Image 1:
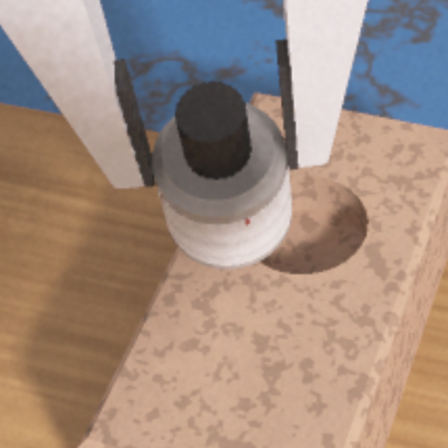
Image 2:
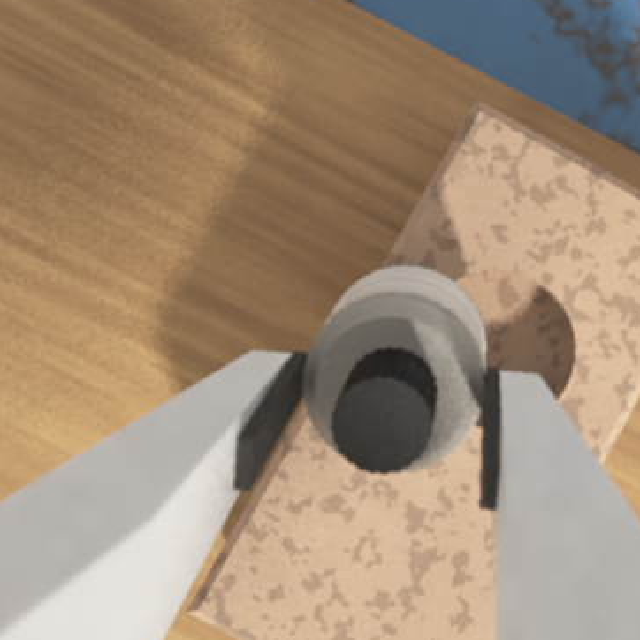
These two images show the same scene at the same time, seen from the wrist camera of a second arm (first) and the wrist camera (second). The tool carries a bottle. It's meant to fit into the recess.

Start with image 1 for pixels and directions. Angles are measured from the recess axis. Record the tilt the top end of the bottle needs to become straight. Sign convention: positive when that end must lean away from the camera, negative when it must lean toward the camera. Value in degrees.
13°
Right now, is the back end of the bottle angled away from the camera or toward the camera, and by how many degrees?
Toward the camera, 13 degrees
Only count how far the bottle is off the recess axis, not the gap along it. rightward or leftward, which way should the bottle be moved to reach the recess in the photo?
rightward
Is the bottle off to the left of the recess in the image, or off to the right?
It's off to the left.
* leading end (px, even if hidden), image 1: [230, 217]
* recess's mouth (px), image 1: [303, 223]
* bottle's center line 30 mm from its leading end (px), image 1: [214, 131]
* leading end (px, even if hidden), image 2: [407, 338]
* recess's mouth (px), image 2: [497, 348]
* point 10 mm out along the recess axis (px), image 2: [499, 353]
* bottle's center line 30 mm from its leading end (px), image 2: [386, 407]
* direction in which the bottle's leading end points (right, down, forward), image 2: [-0.01, -0.13, 0.99]
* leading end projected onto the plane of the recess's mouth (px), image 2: [408, 336]
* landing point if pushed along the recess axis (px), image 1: [232, 228]
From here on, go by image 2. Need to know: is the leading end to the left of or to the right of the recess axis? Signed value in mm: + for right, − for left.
-13.4
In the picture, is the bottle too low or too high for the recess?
It's too high in the picture.
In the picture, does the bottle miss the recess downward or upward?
It misses upward in the picture.
